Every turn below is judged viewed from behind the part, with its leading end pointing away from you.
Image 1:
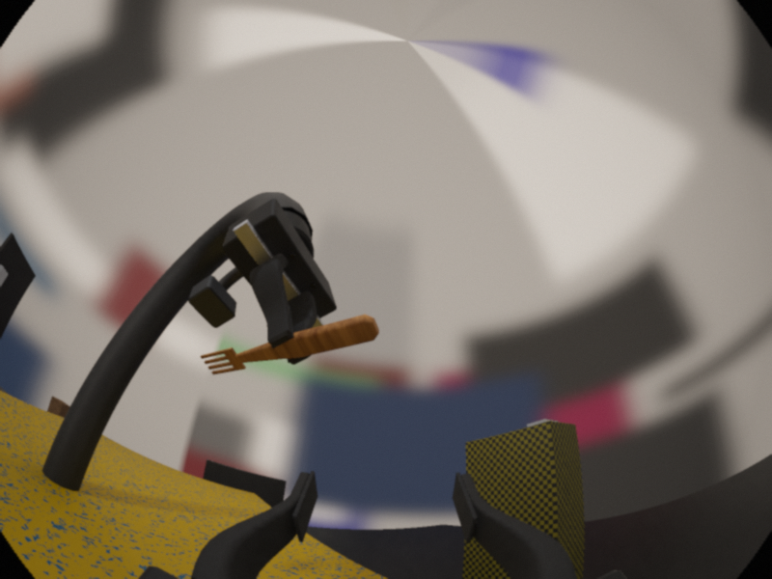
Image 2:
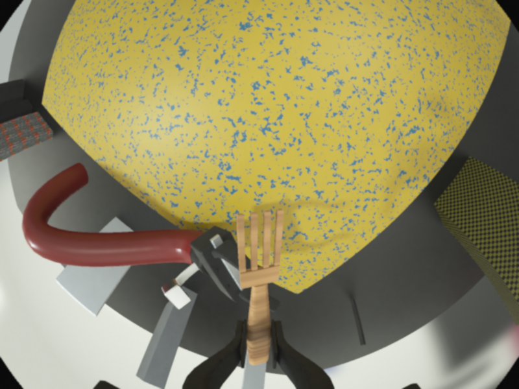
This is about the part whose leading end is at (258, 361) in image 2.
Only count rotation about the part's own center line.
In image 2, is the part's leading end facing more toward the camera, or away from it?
away
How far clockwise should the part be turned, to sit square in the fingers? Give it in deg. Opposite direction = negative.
18
